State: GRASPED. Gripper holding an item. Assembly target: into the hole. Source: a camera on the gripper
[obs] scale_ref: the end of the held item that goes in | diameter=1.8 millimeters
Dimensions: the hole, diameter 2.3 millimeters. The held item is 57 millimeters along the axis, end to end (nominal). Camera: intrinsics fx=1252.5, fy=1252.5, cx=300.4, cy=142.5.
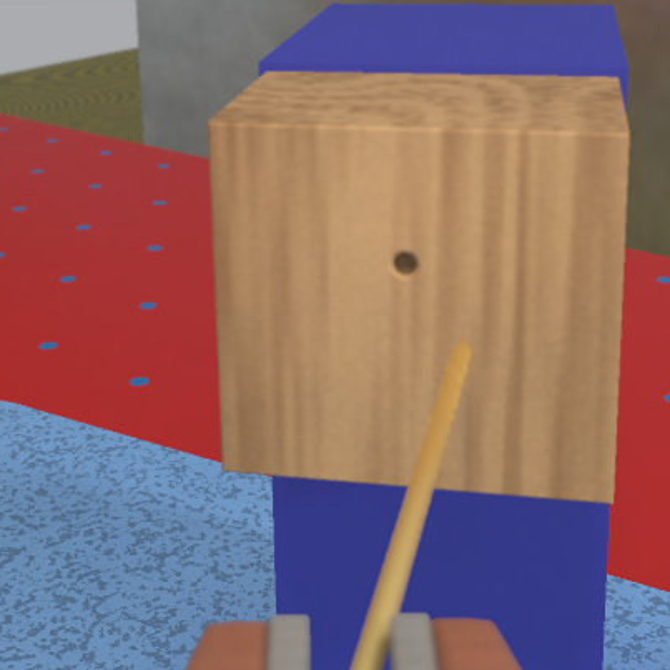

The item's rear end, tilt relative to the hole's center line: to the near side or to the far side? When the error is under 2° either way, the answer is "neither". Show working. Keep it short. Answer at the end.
If it were straight, the item would be seen about 24° from end-on
It's seen about 23° from end-on
Its rear end leans 24 - 23 = 1° to the near side, so its leading end points to the far side
Final answer: neither
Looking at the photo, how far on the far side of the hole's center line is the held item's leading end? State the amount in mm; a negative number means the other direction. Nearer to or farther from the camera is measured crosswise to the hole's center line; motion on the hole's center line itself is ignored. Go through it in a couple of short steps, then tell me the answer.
Leading end at [464, 341], hole at [404, 265]
Gap along the axis ≈ 3.6 mm
Pushed straight in, it lands at [467, 326]
Its miss has a component of 41.8 px to the far side
Scale that way ≈ 9.41 px/mm
Offset = 41.8 / 9.41 = 4.4 mm
Final answer: 4.4
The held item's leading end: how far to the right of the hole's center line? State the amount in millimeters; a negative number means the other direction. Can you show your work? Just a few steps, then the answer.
Leading end at [464, 341], hole at [404, 265]
Gap along the axis ≈ 3.6 mm
Pushed straight in, it lands at [467, 326]
Its miss has a component of 76.7 px right
Scale that way ≈ 10.2 px/mm
Offset = 76.7 / 10.2 = 7.5 mm
Final answer: 7.5
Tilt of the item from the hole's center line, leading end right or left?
Right
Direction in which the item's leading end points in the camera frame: [0.24, -0.23, 0.94]
